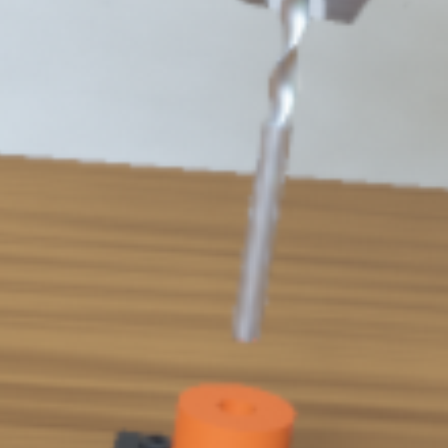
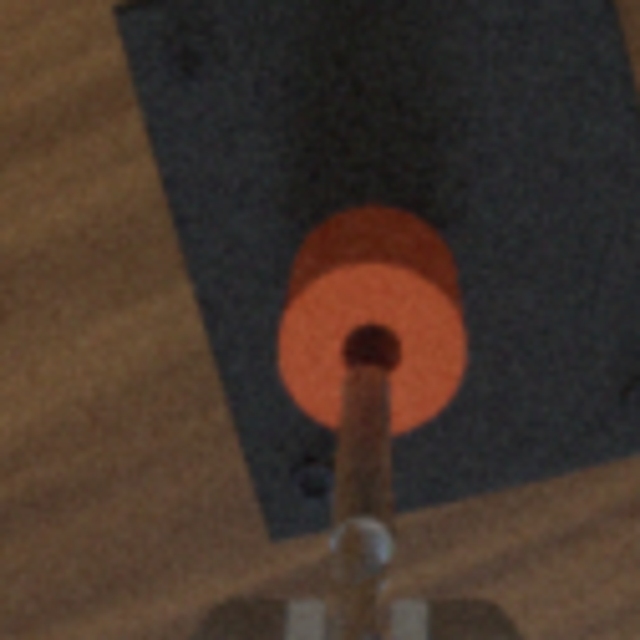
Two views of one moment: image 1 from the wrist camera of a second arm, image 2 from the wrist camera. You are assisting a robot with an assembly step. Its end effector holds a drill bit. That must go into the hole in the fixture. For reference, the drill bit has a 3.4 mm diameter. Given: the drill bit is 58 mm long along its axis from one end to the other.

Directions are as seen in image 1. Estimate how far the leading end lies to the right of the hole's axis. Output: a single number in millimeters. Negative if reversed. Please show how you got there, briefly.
Leading end at [245, 338], hole at [236, 407]
Gap along the axis ≈ 8.5 mm
Pushed straight in, it lands at [235, 405]
Its miss has a component of 1.4 px to the left
Scale that way ≈ 8.47 px/mm
Offset = 1.4 / 8.47 = 0.2 mm
So: -0.2

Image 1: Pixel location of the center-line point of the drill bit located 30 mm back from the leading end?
[283, 86]

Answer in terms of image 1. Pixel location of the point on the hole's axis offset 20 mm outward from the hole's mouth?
[259, 246]

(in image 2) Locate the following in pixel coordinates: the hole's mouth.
[371, 351]

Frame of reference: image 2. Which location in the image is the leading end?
[366, 386]

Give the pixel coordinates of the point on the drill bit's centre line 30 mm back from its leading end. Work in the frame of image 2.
[360, 579]

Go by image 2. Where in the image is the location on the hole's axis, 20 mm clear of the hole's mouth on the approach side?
[367, 455]

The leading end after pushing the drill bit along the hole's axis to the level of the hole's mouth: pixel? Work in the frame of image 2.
[367, 346]
